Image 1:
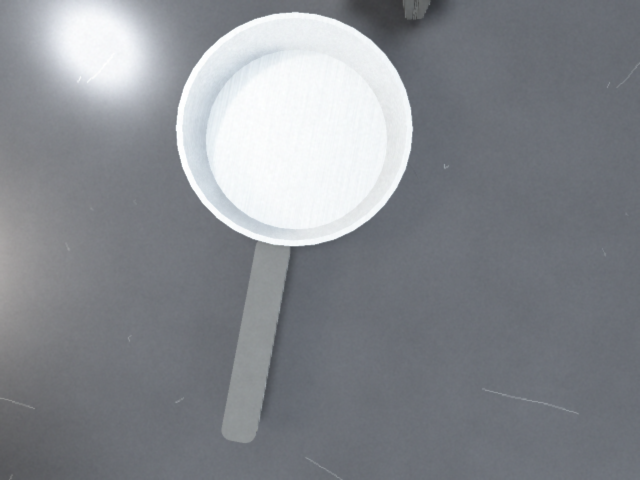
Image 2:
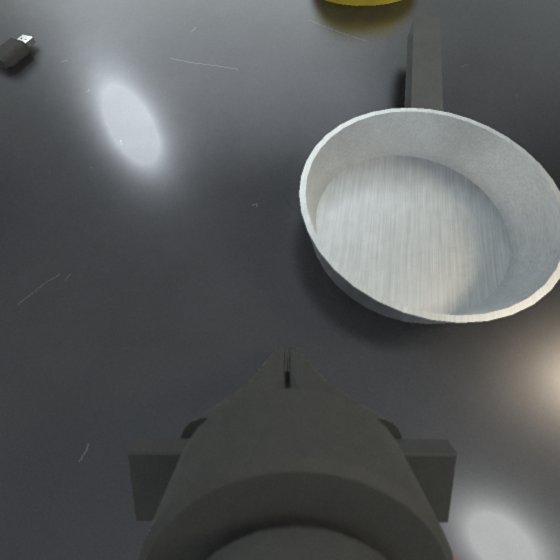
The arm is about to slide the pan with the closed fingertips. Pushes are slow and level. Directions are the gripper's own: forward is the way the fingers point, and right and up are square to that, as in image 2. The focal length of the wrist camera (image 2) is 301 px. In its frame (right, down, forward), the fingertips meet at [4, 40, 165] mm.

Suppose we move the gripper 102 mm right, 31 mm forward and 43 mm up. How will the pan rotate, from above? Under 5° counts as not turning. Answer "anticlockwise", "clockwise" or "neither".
anticlockwise

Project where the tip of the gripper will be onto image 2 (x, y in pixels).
[450, 265]

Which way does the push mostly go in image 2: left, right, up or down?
right

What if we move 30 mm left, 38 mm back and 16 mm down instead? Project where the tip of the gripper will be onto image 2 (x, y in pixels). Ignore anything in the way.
[219, 423]

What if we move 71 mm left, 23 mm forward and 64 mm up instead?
[163, 232]

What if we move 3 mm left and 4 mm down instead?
[280, 359]

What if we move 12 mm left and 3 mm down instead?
[265, 358]
